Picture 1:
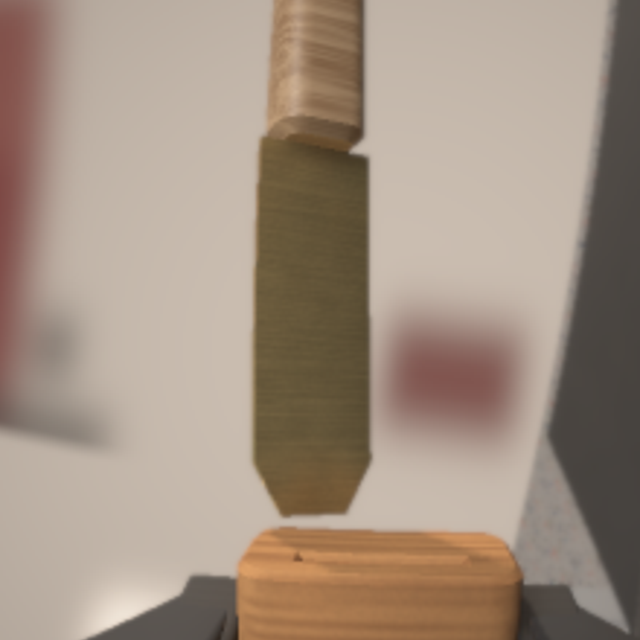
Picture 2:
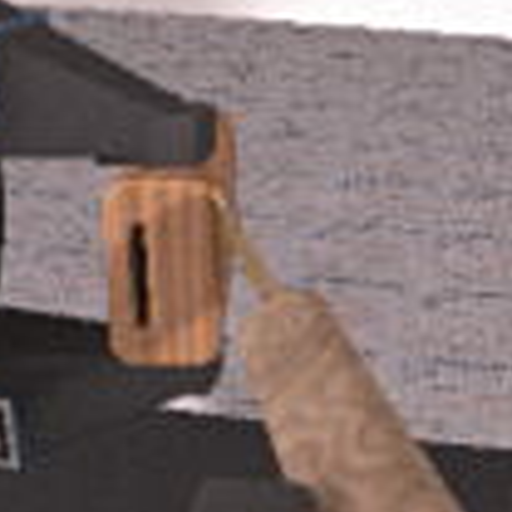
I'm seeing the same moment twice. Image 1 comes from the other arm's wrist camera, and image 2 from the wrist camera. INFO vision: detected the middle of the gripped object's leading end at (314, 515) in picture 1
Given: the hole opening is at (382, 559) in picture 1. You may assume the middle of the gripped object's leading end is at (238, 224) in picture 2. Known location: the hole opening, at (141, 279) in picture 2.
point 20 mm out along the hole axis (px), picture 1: (386, 399)
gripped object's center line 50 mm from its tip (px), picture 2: (285, 323)
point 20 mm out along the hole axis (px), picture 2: (126, 322)
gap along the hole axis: 0 mm
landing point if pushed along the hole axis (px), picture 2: (239, 224)
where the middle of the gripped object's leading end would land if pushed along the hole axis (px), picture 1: (314, 518)
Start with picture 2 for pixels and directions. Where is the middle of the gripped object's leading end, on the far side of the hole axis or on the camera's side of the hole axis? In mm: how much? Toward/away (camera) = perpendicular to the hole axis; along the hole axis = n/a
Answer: camera's side, 15 mm
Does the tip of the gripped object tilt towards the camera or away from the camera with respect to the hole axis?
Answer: away
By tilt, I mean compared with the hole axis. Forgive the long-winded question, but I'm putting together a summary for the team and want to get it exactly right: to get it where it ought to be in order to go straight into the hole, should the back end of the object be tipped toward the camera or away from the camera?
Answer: Away
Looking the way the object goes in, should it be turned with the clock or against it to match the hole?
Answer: With it
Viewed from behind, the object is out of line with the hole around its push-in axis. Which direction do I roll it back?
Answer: Clockwise
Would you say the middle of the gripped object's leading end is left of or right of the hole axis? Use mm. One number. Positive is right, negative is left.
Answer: 14
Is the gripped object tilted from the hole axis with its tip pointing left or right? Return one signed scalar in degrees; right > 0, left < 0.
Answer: -9
